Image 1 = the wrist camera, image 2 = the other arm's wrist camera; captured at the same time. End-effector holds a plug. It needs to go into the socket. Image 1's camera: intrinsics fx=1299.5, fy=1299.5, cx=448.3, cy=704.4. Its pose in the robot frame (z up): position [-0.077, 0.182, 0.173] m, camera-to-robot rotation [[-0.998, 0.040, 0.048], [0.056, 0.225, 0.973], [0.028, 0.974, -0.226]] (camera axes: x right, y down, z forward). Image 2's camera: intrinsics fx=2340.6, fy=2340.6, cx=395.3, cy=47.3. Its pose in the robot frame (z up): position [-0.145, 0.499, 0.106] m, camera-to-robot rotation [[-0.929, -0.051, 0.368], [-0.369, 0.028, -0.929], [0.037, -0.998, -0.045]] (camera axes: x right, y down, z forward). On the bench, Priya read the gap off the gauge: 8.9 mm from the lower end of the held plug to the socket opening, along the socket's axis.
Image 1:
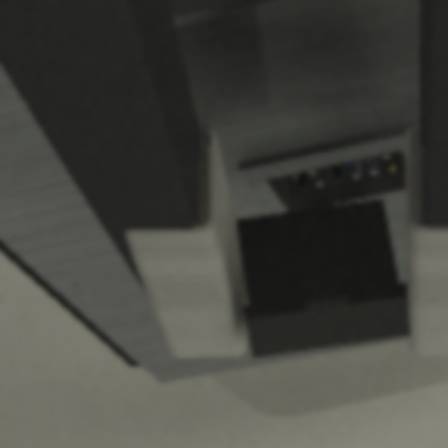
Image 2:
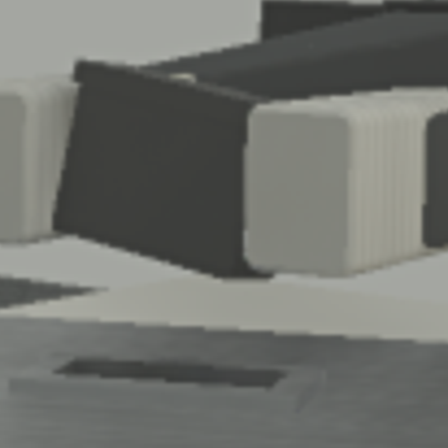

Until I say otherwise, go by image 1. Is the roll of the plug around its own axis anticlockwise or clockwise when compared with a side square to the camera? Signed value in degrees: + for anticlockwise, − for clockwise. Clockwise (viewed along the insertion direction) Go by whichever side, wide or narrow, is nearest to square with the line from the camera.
-2
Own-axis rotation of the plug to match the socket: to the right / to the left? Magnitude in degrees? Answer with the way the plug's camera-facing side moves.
18° left
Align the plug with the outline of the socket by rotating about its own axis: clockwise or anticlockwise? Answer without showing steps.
anticlockwise
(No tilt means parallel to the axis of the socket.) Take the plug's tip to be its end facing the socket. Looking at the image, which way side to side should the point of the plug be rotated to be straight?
Right
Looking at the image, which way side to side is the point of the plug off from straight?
Left
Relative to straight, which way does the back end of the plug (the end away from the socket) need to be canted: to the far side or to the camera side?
Far side
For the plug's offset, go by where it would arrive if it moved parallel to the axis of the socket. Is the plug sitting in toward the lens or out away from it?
in
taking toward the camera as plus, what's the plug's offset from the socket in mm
+3.7 mm
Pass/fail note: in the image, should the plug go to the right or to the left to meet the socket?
To the right
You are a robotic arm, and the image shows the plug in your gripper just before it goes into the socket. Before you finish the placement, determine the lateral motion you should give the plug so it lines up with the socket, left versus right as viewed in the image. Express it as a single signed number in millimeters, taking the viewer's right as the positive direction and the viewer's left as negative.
+4.0 mm
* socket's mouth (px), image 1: (343, 183)
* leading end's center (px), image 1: (311, 227)
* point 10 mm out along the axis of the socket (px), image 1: (344, 253)
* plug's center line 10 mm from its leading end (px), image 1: (323, 295)
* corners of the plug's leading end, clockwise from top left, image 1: (235, 217), (382, 196), (384, 237), (243, 257)
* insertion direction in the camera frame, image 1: [-0.03, -0.97, 0.23]
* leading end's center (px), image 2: (161, 255)
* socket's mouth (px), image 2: (171, 372)
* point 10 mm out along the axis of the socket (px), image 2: (175, 251)
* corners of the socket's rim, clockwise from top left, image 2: (49, 374), (76, 357), (290, 371), (271, 388)
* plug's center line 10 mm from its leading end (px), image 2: (186, 139)
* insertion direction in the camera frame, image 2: [-0.04, 1.00, 0.04]
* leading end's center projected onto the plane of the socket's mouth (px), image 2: (158, 360)
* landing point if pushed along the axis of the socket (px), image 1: (311, 163)
